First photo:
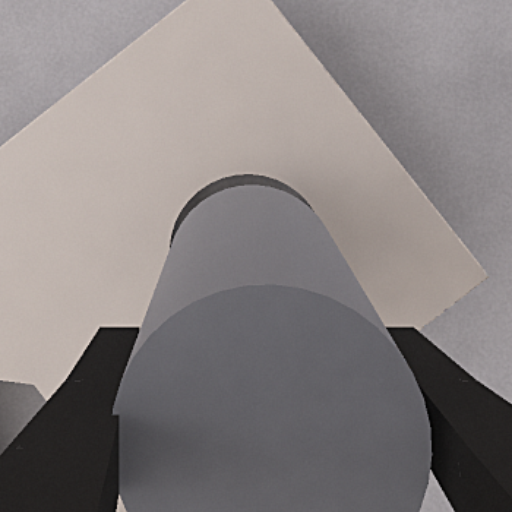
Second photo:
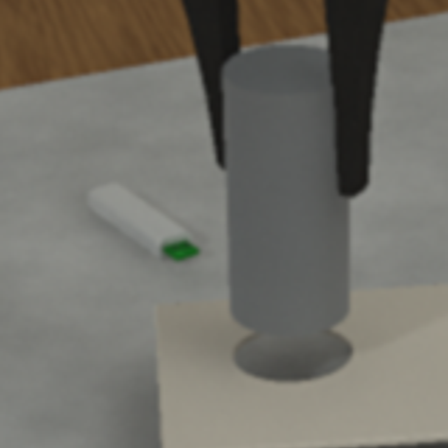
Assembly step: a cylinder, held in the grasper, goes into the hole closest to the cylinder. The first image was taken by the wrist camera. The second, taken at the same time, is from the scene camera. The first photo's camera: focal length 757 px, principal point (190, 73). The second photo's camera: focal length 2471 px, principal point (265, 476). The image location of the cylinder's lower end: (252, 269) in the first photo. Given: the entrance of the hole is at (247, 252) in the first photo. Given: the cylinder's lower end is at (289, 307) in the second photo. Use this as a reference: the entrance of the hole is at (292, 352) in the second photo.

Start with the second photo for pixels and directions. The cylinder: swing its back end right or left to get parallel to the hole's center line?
Left
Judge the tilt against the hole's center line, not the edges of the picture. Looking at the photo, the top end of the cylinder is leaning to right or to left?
right
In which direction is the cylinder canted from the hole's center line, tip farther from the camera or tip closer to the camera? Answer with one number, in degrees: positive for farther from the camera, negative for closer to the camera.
1.3
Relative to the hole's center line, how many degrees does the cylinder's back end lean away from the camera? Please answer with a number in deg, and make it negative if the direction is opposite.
-1.3
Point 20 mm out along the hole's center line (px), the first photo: (254, 281)
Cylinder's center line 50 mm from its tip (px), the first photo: (263, 391)
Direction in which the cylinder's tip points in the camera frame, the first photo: [0.06, 0.00, 1.00]
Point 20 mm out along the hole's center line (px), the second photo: (289, 279)
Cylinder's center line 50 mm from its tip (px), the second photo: (287, 115)
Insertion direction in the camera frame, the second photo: [0.05, 0.86, 0.52]
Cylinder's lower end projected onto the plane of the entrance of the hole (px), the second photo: (292, 352)
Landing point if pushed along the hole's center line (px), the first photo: (248, 252)
